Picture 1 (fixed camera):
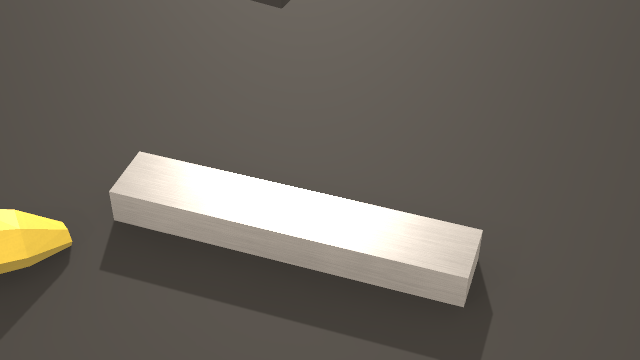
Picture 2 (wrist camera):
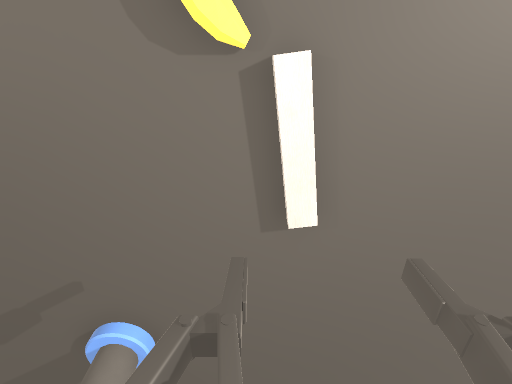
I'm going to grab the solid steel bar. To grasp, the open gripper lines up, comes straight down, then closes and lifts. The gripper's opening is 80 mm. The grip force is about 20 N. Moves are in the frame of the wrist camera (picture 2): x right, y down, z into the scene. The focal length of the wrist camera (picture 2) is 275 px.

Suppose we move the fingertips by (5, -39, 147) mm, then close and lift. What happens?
It swings in the fingers, since they grip too far from its center of mass.

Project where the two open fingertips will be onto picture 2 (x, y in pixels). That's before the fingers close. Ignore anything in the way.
(256, 191) and (333, 192)

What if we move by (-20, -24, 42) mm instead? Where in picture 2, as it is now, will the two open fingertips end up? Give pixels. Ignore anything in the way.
(219, 213) and (340, 214)

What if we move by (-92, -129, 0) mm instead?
(66, 14) and (223, 17)

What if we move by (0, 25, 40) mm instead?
(249, 288) and (370, 288)

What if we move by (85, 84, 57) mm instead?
(368, 363) and (478, 363)
